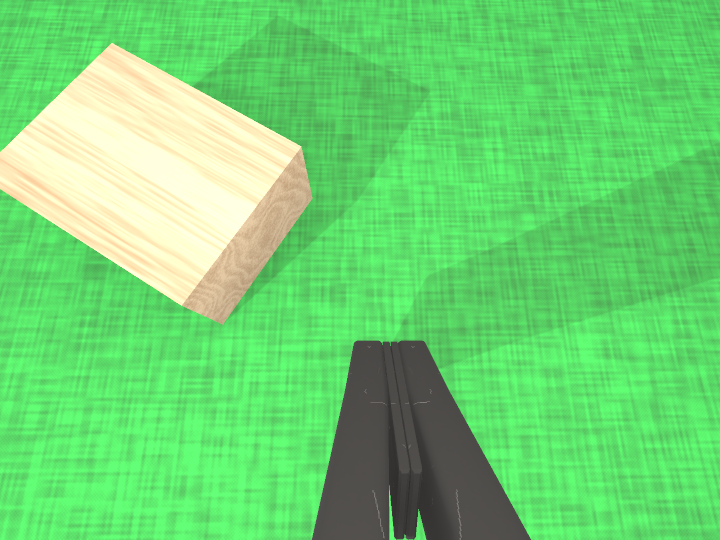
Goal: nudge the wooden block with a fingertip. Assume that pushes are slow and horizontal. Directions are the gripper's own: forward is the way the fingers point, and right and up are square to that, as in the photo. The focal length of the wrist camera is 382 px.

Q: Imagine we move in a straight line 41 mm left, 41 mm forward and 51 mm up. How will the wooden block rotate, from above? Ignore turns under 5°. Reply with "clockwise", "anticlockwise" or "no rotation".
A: anticlockwise
